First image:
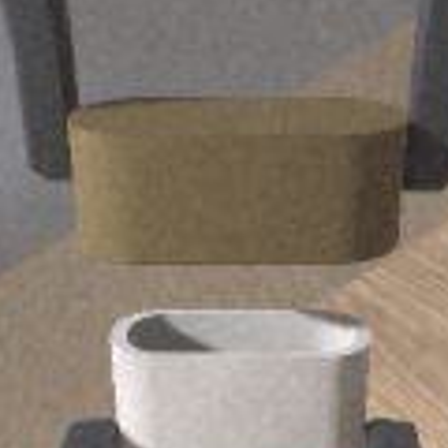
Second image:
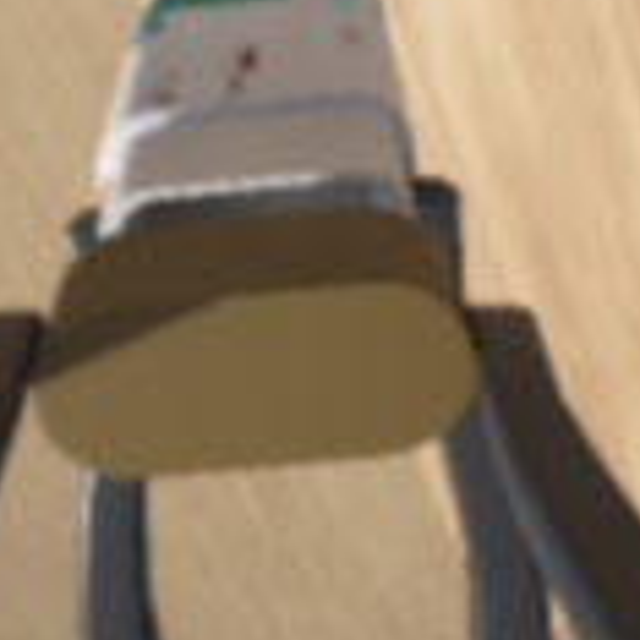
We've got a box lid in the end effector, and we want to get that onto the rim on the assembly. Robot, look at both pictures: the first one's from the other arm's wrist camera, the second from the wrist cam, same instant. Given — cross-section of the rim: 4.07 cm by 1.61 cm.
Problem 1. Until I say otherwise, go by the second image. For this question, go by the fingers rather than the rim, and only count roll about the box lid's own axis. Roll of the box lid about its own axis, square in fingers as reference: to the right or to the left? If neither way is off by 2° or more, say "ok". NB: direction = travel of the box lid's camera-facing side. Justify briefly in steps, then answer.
Across its leading end, its midline runs from (59, 318) to (452, 280)
Square in the fingers, that would run from (57, 301) to (452, 296)
So it's rolled about 5° to the left
Answer: left
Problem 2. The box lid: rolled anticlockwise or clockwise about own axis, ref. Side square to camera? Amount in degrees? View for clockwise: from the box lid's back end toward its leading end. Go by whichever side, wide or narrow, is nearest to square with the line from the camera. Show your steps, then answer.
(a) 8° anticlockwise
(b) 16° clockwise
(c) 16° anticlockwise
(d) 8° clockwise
Across its leading end, its midline runs from (59, 318) to (452, 280)
Square to the camera, that would run from (56, 294) to (451, 304)
So it's rolled about 8° anticlockwise
Answer: a
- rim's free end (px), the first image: (241, 332)
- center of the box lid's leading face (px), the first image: (239, 237)
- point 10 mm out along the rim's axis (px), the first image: (240, 273)
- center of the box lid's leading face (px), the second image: (254, 299)
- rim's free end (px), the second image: (256, 237)
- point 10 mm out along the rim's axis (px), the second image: (255, 275)
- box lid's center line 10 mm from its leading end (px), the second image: (253, 345)
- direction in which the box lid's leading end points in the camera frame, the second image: [-0.01, -0.48, 0.88]
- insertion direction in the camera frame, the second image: [-0.01, -0.48, 0.88]
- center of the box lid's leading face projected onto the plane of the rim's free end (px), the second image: (256, 236)
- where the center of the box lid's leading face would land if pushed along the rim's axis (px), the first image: (241, 332)
